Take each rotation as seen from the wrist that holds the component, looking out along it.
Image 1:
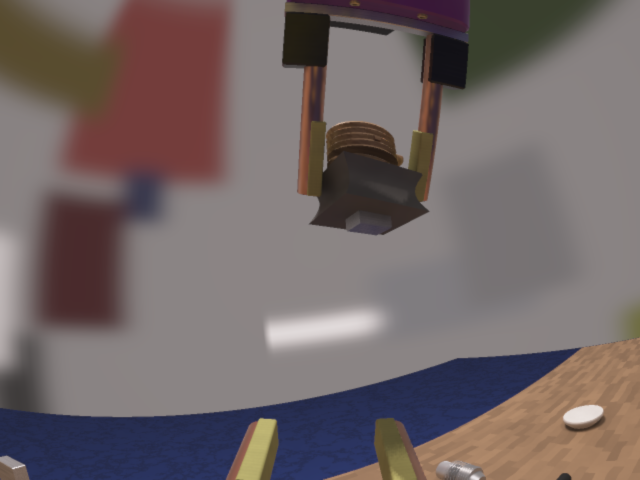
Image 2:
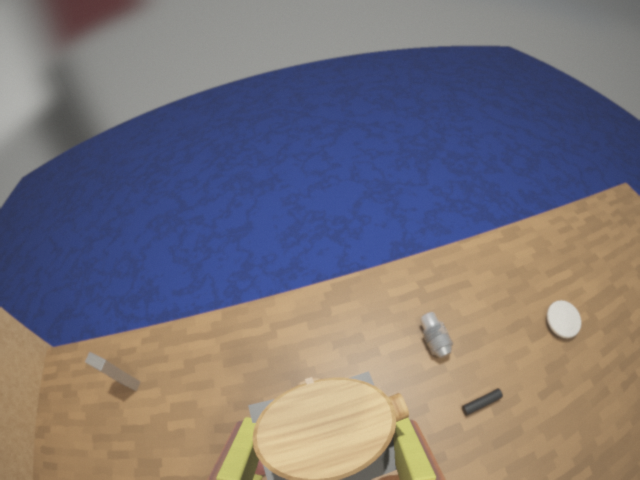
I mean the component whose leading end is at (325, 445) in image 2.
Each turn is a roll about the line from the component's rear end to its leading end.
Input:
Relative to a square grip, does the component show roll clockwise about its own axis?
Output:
no
